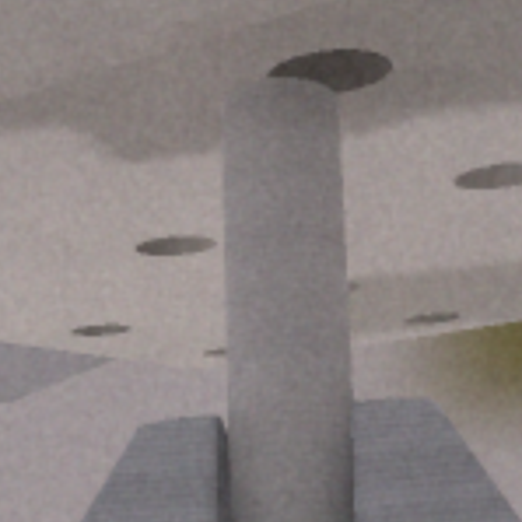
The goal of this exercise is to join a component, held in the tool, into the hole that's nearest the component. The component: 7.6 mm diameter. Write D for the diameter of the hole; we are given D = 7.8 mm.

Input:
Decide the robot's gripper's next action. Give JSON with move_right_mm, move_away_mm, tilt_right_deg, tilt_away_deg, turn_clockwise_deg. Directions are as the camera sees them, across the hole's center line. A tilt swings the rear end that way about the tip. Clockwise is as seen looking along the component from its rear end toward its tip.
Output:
{"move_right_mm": 3.2, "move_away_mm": -3.1, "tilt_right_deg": 2, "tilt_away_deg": 9, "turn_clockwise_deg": 0}
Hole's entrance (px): (328, 73)
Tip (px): (279, 106)
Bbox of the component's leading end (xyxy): [220, 77, 338, 133]
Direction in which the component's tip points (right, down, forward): [-0.02, -0.96, 0.27]
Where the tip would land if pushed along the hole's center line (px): (278, 95)
